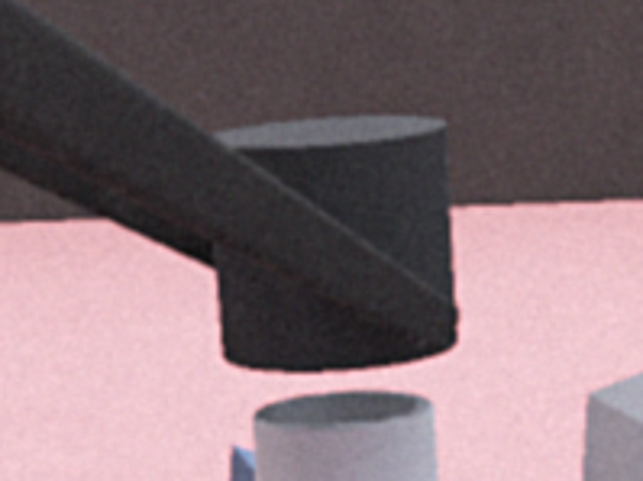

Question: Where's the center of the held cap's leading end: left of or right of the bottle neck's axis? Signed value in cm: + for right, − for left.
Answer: 0.01

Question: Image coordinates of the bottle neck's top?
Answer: (343, 407)

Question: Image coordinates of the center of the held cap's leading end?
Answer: (340, 350)

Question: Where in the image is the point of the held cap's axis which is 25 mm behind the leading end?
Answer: (326, 146)

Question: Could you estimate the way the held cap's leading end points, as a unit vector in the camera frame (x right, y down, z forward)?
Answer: [0.07, 0.97, 0.22]

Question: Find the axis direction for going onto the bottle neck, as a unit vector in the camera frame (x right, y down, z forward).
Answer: [0.07, 0.97, 0.21]

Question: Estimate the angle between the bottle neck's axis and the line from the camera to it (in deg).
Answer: 78 degrees

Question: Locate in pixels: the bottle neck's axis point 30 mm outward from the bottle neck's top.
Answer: (327, 164)

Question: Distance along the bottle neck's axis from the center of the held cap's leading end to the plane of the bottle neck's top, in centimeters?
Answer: 0.72 cm

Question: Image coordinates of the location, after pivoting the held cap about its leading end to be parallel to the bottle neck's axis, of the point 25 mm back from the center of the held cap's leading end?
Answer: (326, 146)

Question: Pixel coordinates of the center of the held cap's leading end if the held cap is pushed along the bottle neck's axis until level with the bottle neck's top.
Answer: (343, 407)

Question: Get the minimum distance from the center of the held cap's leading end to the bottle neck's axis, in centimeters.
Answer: 0.02 cm

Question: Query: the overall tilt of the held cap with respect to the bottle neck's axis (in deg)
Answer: 0 degrees
